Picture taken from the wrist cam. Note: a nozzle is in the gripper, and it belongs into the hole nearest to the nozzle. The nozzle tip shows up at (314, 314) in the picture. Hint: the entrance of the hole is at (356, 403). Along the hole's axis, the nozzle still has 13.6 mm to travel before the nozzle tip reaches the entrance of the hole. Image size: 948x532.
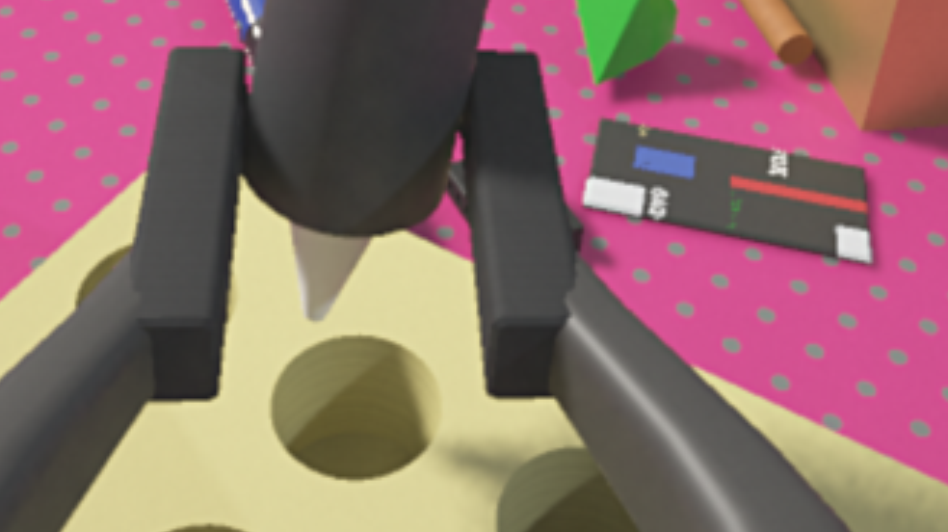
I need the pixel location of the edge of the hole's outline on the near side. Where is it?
(355, 481)

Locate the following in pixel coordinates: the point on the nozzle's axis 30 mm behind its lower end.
(363, 65)

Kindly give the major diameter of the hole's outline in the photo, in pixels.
172 px

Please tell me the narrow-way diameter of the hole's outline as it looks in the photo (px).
145 px

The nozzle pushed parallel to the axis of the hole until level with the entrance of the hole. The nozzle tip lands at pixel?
(313, 401)

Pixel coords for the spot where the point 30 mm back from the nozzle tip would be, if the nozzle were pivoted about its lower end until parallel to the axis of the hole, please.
(318, 87)

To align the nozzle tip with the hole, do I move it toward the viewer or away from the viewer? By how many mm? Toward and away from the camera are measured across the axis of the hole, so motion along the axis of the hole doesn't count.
Toward, 0.3 mm

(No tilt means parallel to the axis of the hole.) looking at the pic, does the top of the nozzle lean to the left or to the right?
right

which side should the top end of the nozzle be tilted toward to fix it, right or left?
left

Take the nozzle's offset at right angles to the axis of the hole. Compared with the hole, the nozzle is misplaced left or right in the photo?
Left

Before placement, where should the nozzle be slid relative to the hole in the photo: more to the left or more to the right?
It should be slid more to the right.

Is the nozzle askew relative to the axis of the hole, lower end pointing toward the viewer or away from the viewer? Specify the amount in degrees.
Toward, 8°

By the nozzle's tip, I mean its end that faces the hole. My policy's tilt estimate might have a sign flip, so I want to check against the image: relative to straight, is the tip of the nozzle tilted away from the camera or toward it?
The tip is tilted toward the camera.
